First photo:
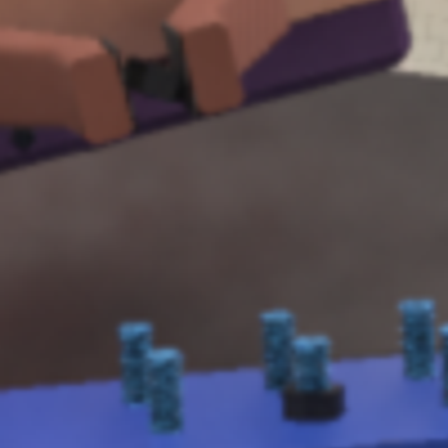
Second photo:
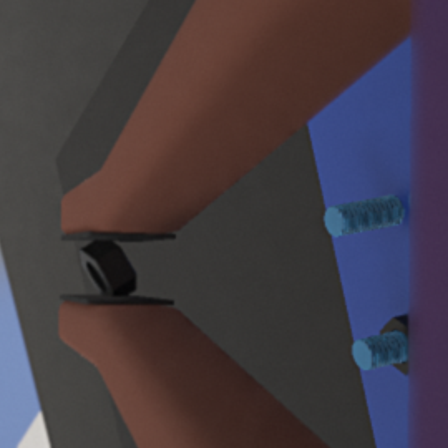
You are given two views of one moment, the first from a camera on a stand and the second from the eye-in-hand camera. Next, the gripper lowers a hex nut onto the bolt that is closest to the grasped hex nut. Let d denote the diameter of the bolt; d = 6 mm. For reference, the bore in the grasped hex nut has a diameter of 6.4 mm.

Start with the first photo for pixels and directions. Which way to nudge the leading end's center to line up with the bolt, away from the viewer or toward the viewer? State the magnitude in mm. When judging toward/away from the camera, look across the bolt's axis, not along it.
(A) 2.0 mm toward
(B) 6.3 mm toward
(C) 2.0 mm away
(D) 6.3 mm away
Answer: A

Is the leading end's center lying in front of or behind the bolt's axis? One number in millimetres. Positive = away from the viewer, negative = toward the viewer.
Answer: 2.0

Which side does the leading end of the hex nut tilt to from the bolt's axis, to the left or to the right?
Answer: left

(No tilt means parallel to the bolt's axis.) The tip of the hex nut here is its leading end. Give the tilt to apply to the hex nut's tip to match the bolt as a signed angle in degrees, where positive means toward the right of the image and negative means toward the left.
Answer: +21°
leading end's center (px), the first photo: [149, 94]
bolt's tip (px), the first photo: [163, 353]
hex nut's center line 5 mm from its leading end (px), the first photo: [159, 65]
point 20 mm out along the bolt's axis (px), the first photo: [157, 234]
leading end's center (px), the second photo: [121, 261]
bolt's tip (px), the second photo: [333, 221]
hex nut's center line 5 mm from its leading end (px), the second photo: [97, 276]
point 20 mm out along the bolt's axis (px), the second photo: [236, 239]
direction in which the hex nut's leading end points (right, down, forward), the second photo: [0.84, -0.51, 0.19]
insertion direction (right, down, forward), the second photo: [0.96, -0.17, 0.21]
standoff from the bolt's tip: 42.8 mm
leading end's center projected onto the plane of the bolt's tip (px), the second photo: [339, 220]
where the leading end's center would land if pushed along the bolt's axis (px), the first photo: [161, 351]
